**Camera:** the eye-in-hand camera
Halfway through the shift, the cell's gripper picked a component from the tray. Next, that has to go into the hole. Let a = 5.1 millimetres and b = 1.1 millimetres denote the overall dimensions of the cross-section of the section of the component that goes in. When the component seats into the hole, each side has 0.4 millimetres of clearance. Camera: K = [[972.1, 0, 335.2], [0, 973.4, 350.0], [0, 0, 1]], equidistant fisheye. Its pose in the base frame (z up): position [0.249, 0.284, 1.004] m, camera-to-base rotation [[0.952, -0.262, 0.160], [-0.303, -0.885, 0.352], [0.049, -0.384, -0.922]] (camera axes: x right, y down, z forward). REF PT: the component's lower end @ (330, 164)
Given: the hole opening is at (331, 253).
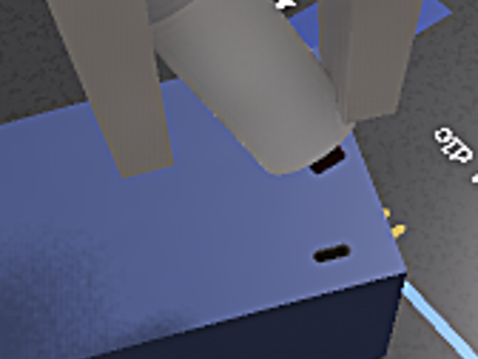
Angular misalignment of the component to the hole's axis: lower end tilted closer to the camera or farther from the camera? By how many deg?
Closer, 2°
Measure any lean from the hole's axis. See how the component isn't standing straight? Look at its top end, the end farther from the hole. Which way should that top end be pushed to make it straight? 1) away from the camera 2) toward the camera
2
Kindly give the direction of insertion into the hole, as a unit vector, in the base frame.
[0.00, 0.00, -1.00]
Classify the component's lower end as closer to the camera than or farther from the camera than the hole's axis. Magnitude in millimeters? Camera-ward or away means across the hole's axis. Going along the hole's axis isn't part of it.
Closer, 0.4 mm
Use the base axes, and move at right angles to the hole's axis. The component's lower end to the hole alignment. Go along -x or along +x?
+x
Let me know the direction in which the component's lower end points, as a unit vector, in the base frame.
[0.45, -0.22, -0.87]
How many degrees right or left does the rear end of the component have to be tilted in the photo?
30° right.
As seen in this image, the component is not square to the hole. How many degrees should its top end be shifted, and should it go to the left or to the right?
30 degrees, to the right
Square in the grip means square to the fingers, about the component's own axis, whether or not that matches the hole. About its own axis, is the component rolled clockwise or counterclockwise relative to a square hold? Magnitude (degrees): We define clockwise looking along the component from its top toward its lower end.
Clockwise, 1°
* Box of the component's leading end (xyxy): [314, 152, 347, 176]
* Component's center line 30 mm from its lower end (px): (212, 24)
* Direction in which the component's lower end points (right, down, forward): [0.45, 0.41, 0.79]
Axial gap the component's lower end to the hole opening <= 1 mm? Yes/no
No
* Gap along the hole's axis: 26.4 mm
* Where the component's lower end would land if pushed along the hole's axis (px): (323, 255)
